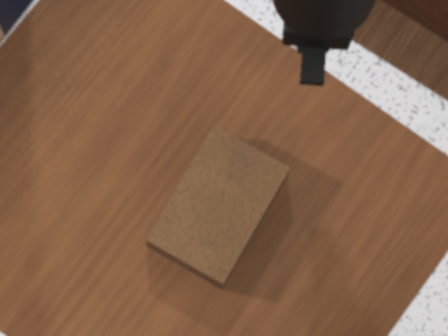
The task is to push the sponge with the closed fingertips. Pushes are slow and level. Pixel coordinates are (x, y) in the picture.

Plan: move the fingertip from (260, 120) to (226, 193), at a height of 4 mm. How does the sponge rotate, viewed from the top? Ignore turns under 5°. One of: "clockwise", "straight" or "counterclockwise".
straight
